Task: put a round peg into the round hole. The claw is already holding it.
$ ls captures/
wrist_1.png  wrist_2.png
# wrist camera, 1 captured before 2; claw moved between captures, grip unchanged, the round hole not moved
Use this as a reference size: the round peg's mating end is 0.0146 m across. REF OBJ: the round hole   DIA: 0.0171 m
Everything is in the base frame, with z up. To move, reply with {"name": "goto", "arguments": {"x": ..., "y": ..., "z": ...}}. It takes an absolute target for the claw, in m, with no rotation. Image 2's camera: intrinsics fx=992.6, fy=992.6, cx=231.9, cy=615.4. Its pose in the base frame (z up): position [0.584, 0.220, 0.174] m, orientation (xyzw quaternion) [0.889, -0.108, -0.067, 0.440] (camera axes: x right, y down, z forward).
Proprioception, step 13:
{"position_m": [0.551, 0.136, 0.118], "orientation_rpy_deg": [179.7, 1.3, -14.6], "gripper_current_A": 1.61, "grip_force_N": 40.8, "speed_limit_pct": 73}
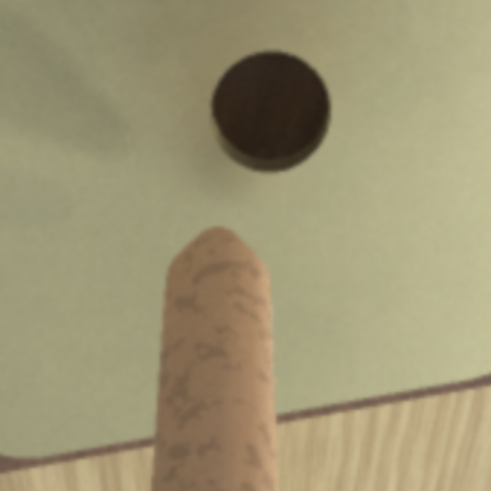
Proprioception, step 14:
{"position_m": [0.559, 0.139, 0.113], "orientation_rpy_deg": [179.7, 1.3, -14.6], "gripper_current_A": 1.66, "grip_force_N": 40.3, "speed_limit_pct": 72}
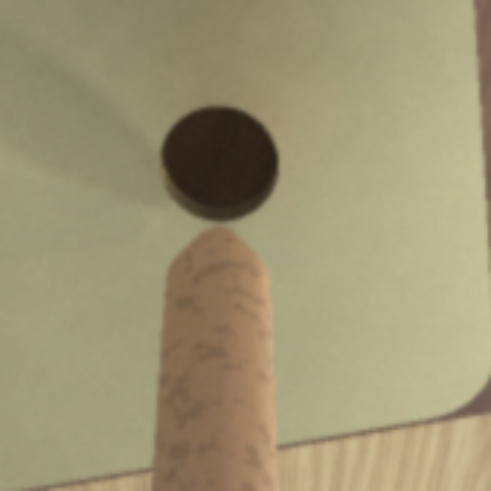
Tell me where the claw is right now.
[0.559, 0.139, 0.113]
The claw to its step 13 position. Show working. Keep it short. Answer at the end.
Now at [0.559, 0.139, 0.113]
Move by [-0.008, -0.003, 0.005]
x: 0.559 - 0.008 = 0.551
y: 0.139 - 0.003 = 0.136
z: 0.113 + 0.005 = 0.118
=> {"name": "goto", "arguments": {"x": 0.551, "y": 0.136, "z": 0.118}}
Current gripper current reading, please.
1.66 A
